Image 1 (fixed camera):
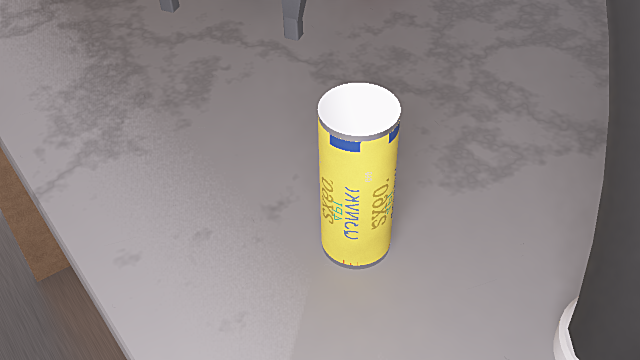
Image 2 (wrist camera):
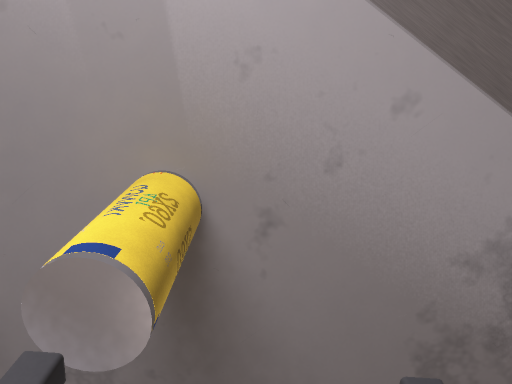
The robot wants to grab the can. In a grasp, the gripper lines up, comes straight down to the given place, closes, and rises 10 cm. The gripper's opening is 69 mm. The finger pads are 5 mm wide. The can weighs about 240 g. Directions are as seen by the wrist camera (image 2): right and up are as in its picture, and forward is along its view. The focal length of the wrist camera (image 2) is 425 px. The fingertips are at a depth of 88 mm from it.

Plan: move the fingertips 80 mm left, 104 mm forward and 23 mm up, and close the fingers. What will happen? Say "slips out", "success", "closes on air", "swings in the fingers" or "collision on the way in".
collision on the way in

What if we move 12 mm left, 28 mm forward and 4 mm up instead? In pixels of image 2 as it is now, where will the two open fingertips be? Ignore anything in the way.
[69, 311] and [320, 328]

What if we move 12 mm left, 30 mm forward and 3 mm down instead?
[70, 335] and [318, 352]
